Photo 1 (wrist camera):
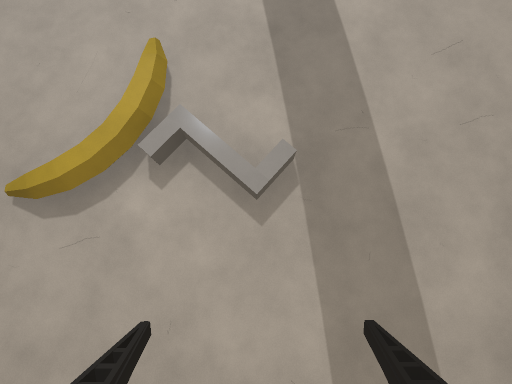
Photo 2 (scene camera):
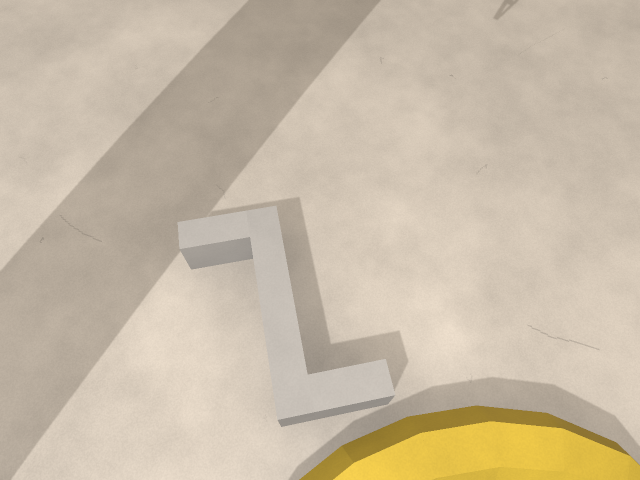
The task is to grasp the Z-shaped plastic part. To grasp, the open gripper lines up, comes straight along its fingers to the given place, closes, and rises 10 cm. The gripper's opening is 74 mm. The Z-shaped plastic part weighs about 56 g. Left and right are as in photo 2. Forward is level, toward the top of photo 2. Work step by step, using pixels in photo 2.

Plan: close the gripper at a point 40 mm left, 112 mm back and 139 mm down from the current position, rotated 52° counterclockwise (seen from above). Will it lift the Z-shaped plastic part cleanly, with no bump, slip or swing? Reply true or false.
Open fingertips: [206, 338] and [354, 300]
Their height above the table: 6 mm
Way in: clear.
The fingers overlap it by 21 mm from their tips.
Width at the pads: 15 mm
Once gripped, the pads press on it head-on.
Weight: about 56 g
Center of mass: [278, 309]
The pads can hold that.
Answer: true
